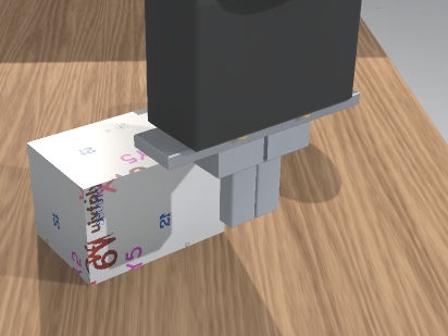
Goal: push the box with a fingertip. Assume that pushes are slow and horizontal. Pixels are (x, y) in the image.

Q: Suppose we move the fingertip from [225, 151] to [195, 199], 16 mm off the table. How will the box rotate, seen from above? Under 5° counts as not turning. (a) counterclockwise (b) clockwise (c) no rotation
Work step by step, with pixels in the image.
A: In the image, it goes mostly down.
The center of mass is at [128, 188]. Projected to the push's height, it's at [129, 205].
The push's line passes right of the center of mass.
Pushing down, right of the center of mass, turns it clockwise.
Answer: b
